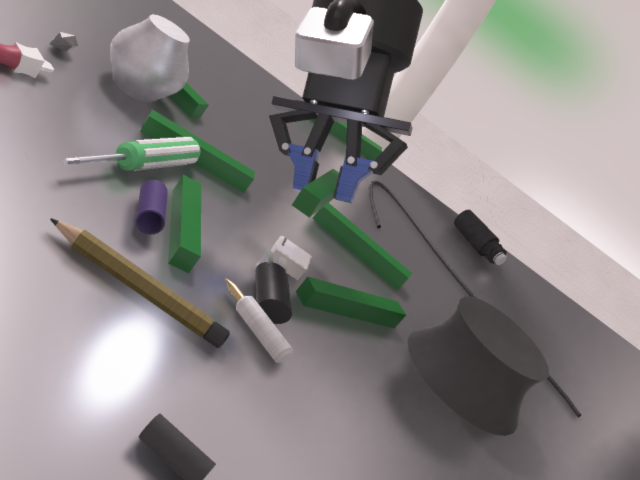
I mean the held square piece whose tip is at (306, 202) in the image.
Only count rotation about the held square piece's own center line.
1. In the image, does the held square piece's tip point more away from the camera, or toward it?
Toward

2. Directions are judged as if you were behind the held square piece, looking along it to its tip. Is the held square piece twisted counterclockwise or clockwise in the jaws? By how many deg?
23 deg counterclockwise

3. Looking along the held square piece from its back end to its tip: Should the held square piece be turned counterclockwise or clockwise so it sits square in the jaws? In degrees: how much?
23 deg clockwise

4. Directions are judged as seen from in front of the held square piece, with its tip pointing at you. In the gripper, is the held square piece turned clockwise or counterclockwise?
Clockwise
